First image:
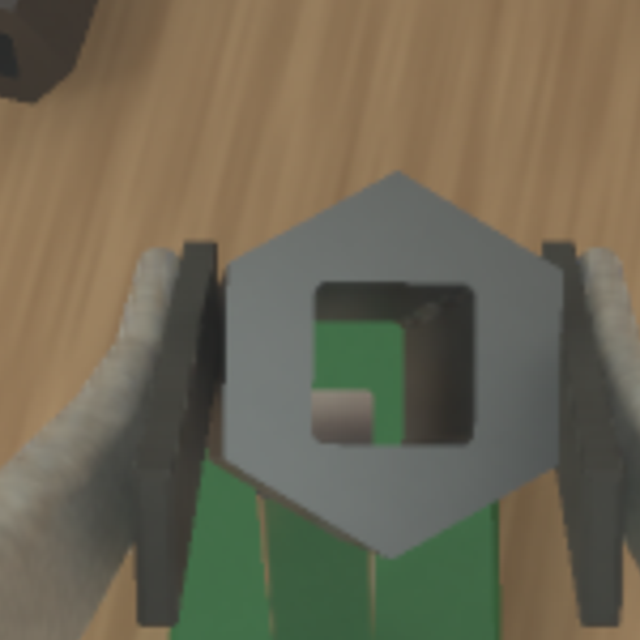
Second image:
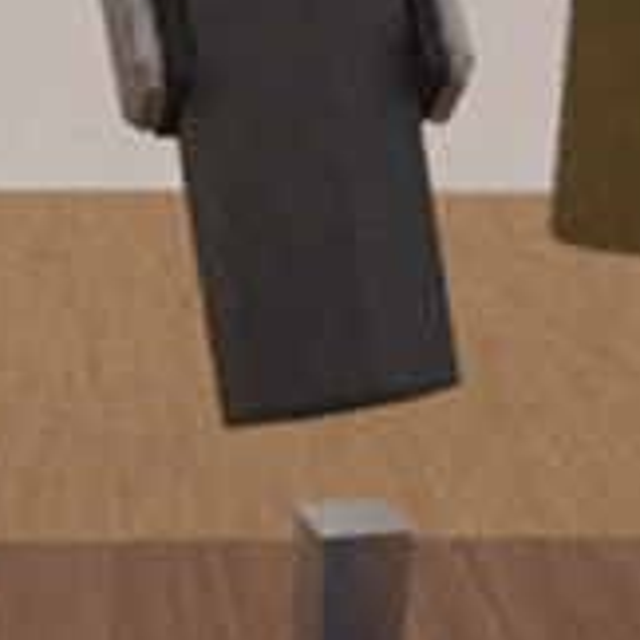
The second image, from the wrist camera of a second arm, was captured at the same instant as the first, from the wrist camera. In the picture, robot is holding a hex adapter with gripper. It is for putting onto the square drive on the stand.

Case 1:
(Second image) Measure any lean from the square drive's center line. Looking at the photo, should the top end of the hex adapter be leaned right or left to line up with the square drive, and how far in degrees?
Right, 12°

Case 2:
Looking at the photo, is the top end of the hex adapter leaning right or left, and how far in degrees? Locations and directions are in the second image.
Left, 12°

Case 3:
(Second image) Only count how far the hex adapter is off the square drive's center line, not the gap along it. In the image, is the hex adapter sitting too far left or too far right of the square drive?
Left

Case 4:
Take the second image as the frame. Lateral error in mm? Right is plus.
-1.9 mm

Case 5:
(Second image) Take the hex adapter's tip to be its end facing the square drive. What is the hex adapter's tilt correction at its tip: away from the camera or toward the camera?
The tip needs 20° away from the camera.

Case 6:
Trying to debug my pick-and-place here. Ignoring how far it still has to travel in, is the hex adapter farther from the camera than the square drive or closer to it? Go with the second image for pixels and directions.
Closer

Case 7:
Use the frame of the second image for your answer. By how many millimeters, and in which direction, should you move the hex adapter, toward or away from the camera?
0.8 mm away from the camera
